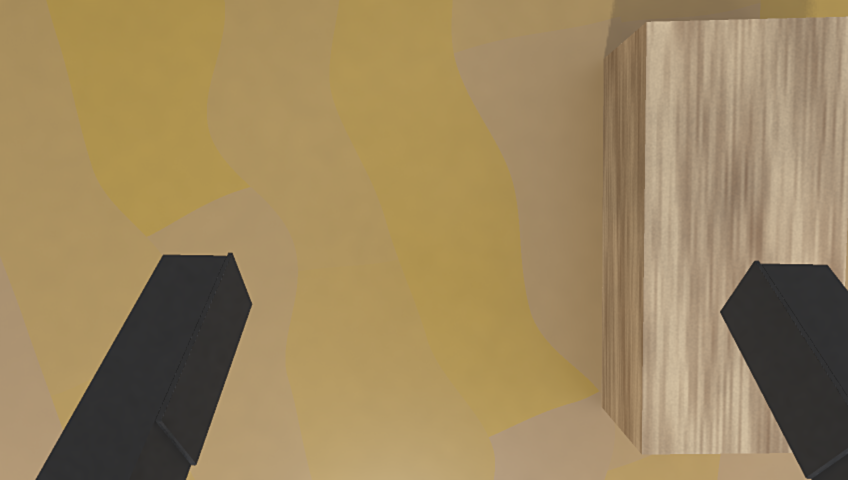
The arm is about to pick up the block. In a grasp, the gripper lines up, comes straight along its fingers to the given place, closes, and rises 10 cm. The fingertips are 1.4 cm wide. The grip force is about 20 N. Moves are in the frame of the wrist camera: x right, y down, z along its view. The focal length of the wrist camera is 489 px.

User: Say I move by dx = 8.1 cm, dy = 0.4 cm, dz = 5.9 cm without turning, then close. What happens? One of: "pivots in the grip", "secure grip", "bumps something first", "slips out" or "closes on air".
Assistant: secure grip
